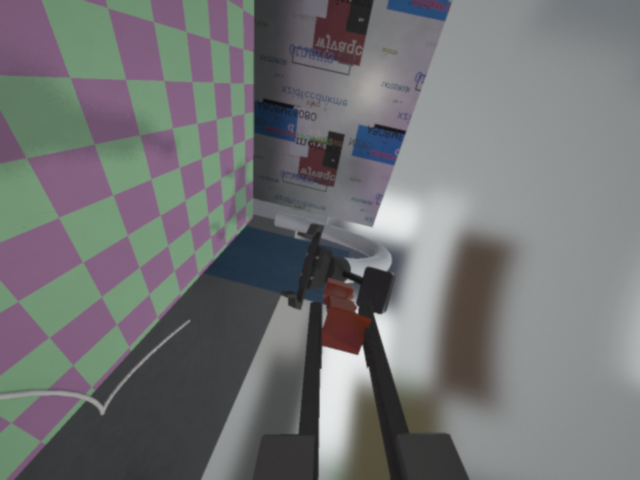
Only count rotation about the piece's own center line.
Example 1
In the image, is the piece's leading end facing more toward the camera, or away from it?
away
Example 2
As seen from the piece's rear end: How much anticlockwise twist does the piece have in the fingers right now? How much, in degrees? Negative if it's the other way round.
-17
